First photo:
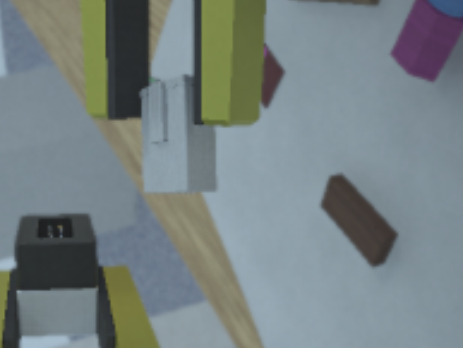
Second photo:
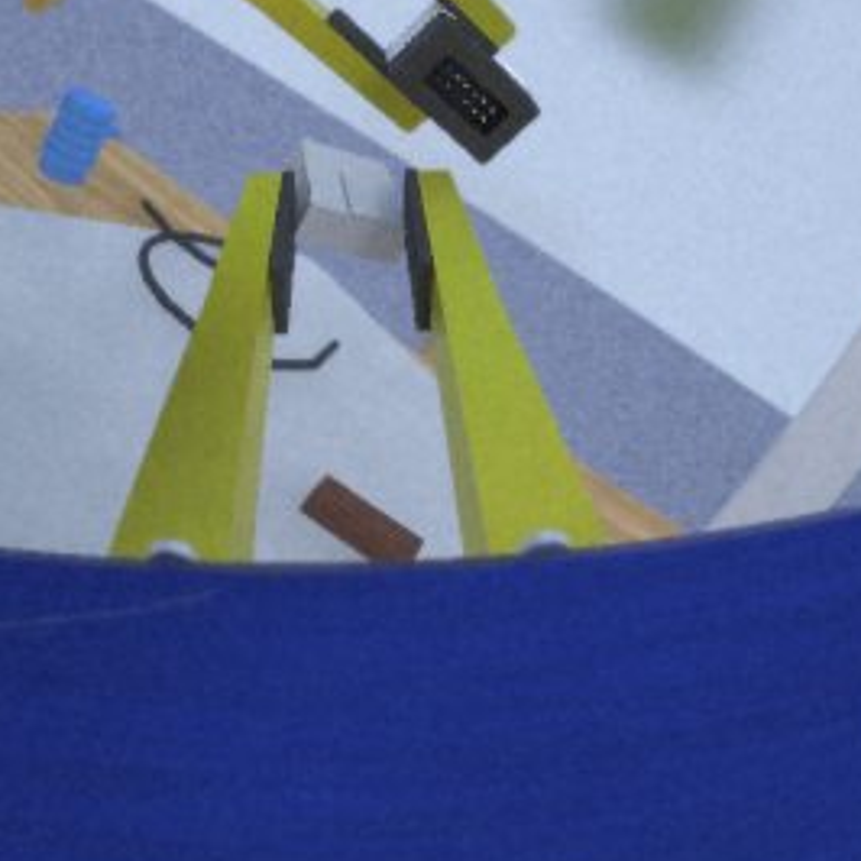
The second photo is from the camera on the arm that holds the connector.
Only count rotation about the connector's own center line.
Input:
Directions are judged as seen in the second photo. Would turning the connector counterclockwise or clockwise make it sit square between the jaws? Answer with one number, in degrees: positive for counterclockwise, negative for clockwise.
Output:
25

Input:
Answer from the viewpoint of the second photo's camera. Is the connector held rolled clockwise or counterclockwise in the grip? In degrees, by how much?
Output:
clockwise, 25°
